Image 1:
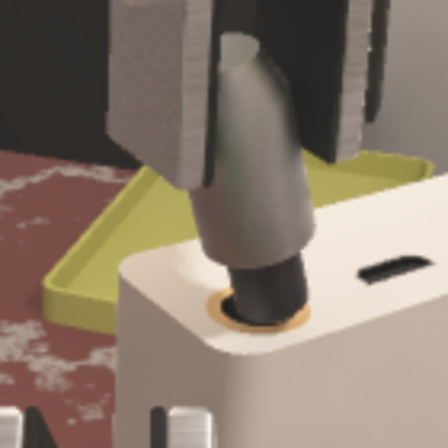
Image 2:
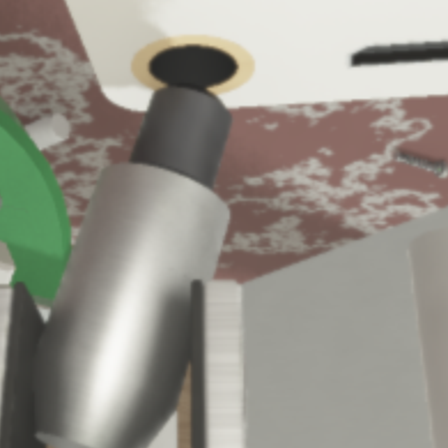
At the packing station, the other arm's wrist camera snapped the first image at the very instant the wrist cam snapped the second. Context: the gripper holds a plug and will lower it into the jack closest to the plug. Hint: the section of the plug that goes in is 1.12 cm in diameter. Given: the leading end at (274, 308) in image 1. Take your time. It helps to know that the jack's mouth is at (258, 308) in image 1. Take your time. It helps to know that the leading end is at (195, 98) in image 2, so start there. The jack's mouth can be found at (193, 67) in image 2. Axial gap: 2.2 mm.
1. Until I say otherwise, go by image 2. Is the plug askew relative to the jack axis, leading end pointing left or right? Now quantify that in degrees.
16 degrees right

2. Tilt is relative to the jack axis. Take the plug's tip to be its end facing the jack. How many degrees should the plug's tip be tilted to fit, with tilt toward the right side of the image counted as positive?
-16°

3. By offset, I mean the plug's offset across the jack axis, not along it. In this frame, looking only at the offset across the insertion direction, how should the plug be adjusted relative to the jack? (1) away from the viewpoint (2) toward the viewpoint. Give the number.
2

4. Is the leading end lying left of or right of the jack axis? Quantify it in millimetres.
0.2 mm right

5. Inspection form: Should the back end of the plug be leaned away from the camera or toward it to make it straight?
The back end should be leaned 2° toward the camera.
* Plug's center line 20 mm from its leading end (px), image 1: (251, 199)
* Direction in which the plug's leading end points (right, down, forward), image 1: [0.21, 0.91, 0.37]
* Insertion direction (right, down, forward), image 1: [-0.04, 0.97, 0.24]
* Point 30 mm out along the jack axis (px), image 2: (194, 301)
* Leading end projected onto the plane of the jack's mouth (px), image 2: (195, 83)
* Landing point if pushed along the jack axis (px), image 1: (273, 320)

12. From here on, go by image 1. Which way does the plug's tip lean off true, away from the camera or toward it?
Away

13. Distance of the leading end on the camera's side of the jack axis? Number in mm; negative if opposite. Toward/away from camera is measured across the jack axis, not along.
3.5
